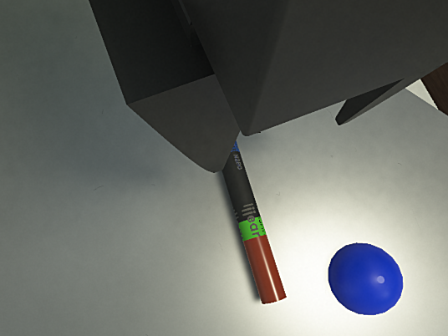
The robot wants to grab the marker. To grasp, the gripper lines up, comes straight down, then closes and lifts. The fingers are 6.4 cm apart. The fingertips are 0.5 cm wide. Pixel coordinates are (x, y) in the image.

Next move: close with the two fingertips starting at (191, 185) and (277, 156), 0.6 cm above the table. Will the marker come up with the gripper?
Yes.
